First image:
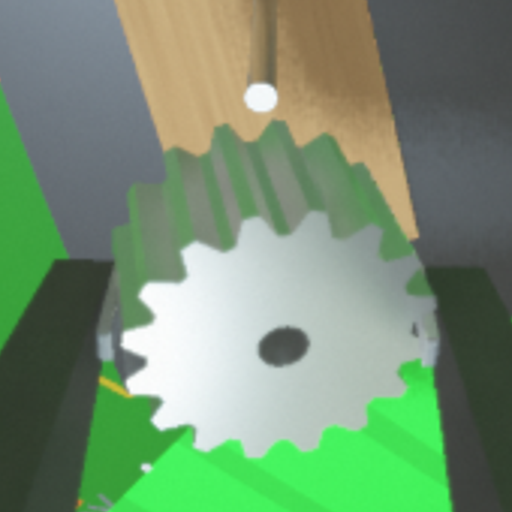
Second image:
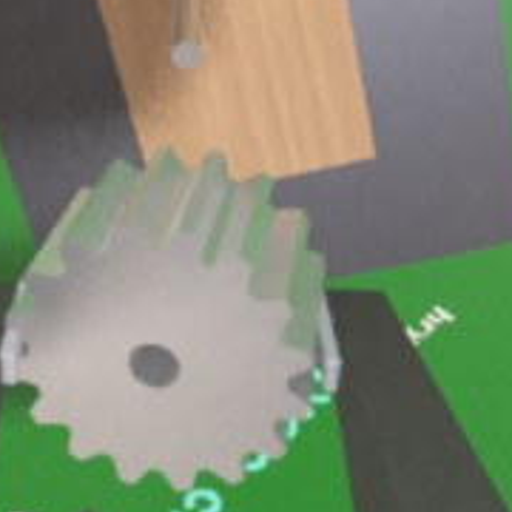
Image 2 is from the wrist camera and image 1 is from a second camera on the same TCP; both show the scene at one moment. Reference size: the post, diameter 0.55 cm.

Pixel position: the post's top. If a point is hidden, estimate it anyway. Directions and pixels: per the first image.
(261, 97)
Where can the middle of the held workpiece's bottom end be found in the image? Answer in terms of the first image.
(251, 243)
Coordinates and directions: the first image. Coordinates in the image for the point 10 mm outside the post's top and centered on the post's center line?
(260, 121)
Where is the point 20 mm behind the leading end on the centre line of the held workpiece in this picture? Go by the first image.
(283, 346)
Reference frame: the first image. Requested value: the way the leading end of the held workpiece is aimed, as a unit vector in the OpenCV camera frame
[-0.18, -0.42, 0.89]
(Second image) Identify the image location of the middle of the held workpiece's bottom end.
(189, 268)
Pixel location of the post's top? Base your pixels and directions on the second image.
(186, 55)
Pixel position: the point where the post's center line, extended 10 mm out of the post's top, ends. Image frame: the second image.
(187, 76)
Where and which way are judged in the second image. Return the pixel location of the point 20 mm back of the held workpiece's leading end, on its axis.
(154, 365)
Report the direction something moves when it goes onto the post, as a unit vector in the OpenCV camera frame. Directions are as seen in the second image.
[0.02, -0.41, 0.91]
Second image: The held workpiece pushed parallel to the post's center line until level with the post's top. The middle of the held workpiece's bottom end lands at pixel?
(187, 91)
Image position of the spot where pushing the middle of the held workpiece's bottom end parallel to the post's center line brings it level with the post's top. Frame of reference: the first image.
(260, 62)
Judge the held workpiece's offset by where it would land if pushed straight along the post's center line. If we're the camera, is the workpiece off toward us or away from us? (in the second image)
away from us
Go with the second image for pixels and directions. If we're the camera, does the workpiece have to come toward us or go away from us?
toward us
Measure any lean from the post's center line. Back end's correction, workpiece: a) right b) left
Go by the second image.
a
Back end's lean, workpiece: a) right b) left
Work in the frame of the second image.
b
